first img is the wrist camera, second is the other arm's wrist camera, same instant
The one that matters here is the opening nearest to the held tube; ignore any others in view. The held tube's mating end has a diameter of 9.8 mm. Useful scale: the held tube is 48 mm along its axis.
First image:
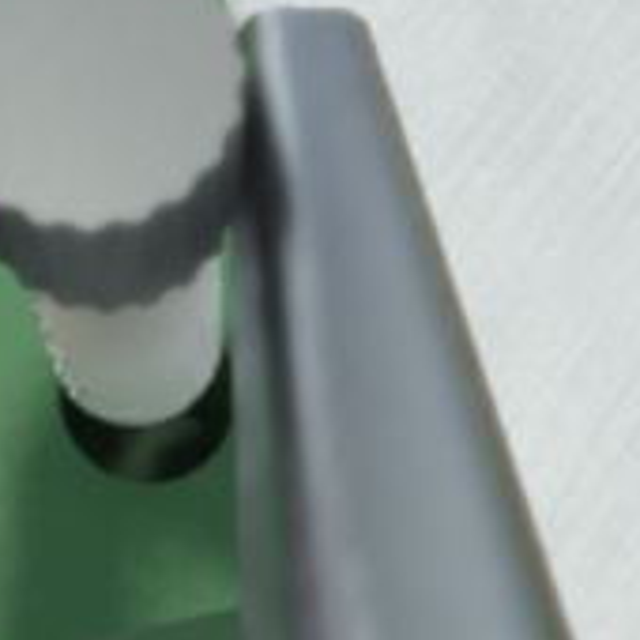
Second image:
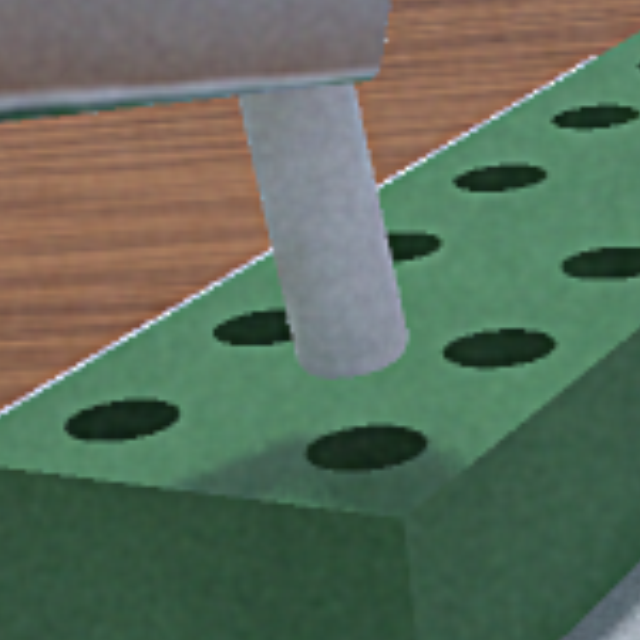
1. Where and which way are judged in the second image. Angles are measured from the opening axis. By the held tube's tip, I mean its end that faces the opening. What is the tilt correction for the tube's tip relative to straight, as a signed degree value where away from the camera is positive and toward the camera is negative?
-2.0°

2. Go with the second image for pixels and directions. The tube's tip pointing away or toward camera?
away

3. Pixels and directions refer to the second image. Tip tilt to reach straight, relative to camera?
2.0° toward the camera.

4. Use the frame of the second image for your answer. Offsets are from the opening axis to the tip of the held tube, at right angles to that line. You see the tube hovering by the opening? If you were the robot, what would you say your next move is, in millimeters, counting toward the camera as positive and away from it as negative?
+1.0 mm

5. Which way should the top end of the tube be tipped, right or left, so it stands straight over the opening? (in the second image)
It should be tipped right.
